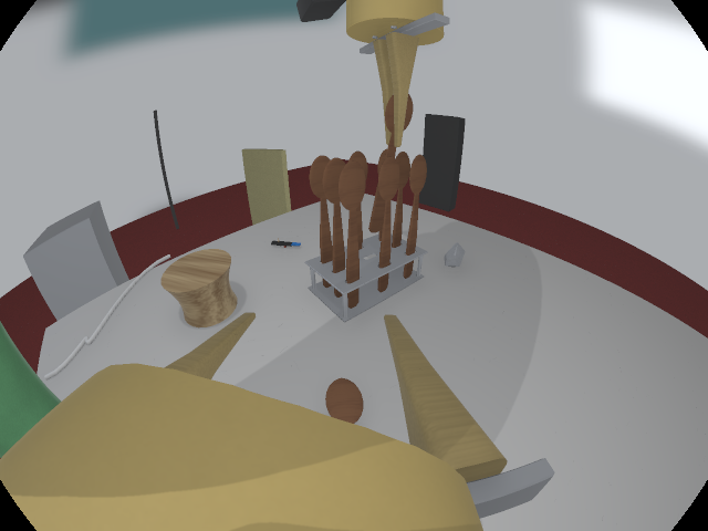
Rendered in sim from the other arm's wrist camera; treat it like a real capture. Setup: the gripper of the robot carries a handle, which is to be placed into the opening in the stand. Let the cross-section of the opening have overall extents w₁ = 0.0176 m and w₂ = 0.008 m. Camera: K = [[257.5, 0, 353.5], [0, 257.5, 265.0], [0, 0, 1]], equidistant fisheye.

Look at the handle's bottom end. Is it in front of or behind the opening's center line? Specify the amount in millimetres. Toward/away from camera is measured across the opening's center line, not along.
Unclear from this view: somewhere between 1 mm behind and 12 mm behind. A closer look or another angle would help.
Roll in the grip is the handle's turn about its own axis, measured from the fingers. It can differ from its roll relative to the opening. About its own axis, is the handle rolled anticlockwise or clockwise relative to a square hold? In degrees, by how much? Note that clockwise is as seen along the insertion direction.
Unclear from this view: somewhere between 17° clockwise and 21° anticlockwise. I'd look again from closer, or from another side.
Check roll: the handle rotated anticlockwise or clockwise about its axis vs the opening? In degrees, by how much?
Can't tell exactly from this view: somewhere between 46° clockwise and 7° clockwise. A closer look or another angle would help.
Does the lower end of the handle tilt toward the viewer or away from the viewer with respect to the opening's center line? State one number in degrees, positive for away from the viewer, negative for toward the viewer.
+5
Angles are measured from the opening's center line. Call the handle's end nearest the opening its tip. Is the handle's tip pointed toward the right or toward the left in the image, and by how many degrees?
Toward the left, 9°
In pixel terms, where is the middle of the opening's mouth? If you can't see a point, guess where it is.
(370, 256)
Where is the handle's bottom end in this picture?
(374, 231)
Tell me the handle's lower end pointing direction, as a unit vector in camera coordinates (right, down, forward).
[-0.14, 0.78, 0.61]
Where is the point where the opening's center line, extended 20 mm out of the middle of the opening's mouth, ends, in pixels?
(370, 240)
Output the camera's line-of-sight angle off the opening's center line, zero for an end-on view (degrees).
60
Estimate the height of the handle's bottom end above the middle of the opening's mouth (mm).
28
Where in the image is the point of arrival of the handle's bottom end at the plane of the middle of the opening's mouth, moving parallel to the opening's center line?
(373, 254)
